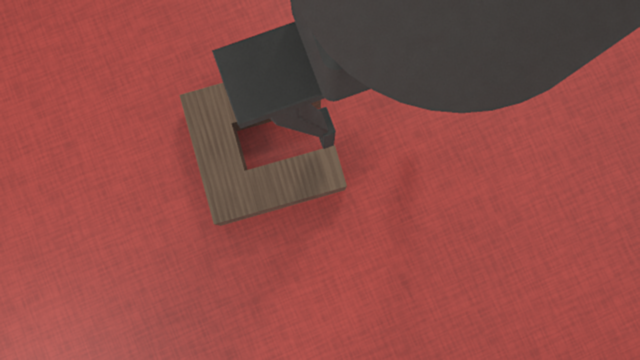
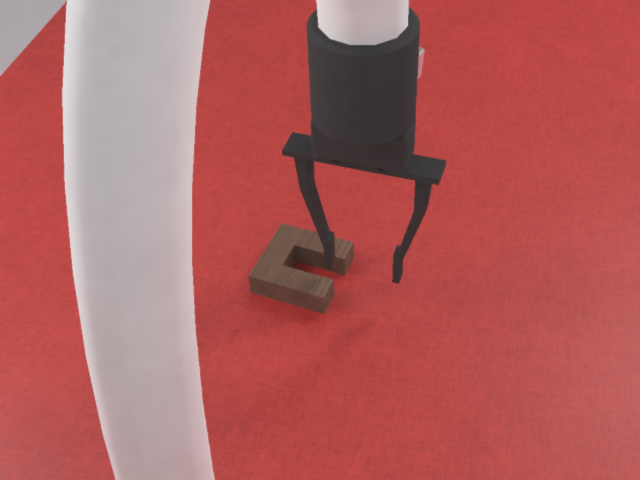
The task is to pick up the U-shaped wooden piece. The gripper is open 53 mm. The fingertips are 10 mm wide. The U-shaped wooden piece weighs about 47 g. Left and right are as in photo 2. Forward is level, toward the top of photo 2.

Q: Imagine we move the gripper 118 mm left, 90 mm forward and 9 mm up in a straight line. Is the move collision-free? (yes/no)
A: yes
